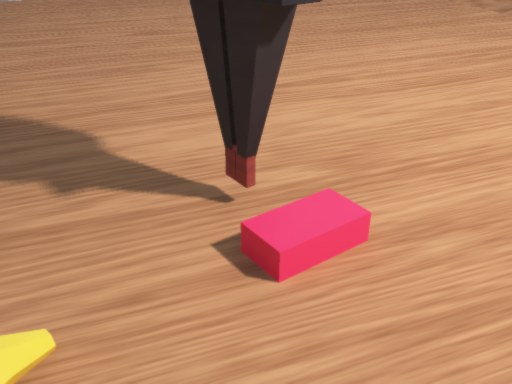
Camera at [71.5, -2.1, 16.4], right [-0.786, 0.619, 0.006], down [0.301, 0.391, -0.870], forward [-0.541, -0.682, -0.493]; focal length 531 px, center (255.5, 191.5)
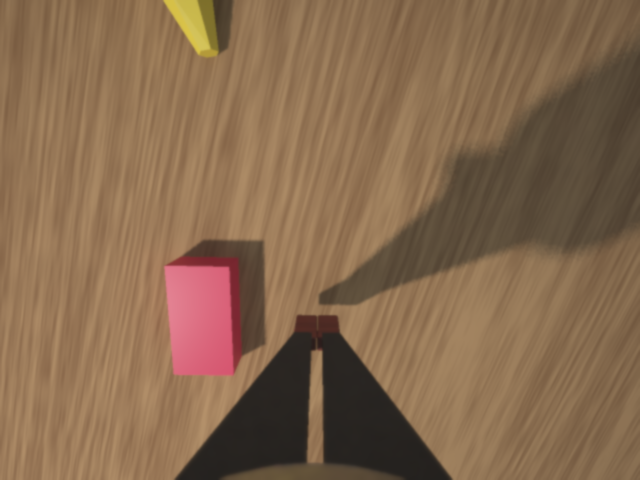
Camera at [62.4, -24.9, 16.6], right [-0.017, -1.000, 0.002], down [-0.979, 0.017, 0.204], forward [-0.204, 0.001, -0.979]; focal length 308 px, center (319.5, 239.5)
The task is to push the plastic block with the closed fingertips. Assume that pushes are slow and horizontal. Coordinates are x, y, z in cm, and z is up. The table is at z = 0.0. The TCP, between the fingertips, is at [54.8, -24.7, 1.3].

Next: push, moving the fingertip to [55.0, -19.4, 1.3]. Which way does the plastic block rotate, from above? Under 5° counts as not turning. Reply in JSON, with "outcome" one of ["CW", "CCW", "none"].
{"outcome": "none"}
